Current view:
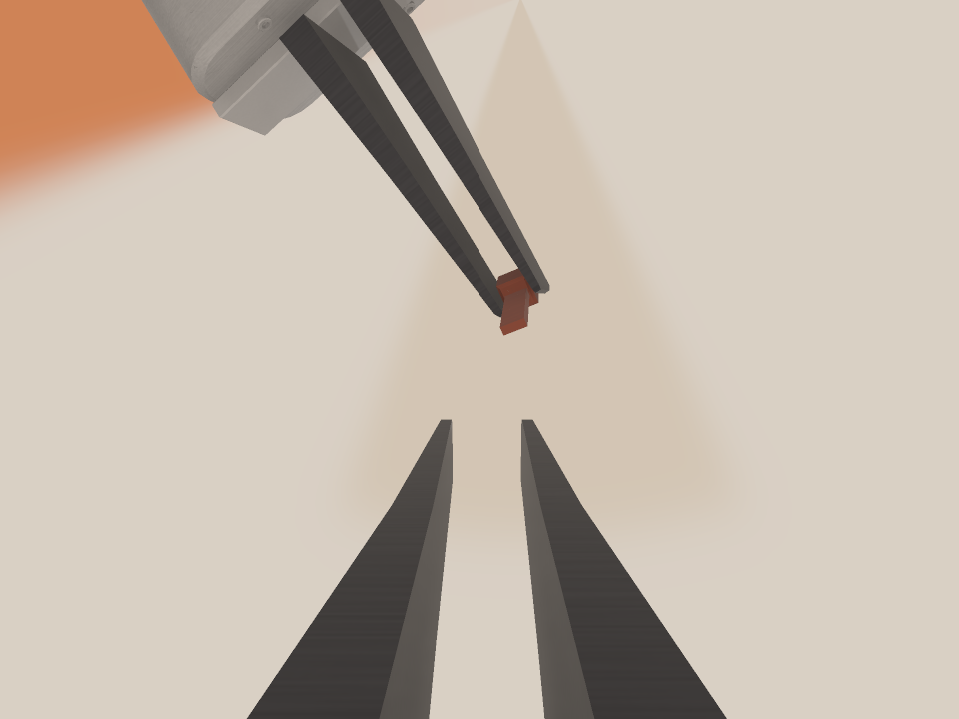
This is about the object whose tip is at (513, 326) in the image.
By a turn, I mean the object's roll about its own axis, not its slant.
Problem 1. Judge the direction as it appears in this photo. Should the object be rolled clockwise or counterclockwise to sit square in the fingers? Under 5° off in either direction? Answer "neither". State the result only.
Counterclockwise
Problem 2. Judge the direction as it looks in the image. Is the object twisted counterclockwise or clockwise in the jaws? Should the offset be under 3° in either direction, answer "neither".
Clockwise
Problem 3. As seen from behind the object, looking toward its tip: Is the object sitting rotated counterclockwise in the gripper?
Yes
